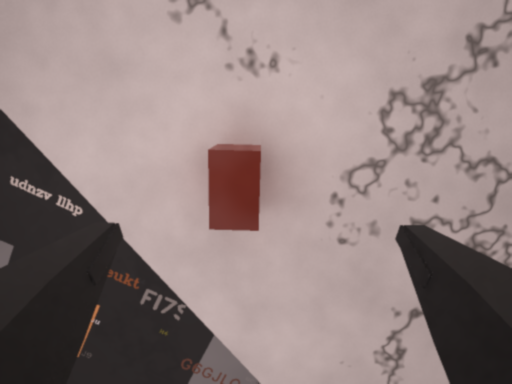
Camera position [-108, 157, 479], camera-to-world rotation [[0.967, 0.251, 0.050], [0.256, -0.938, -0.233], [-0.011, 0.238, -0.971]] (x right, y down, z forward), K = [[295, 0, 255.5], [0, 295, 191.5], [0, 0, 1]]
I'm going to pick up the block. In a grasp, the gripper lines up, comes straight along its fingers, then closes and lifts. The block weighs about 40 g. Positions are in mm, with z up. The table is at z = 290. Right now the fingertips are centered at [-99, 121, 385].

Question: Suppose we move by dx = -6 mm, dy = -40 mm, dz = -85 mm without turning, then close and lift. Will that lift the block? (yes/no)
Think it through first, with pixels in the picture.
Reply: Open fingertips: [162, 235] and [305, 237]
Their height above the table: 10 mm
Way in: clear.
Between the pads: nothing. They close 12 mm to the side of it.
Answer: no
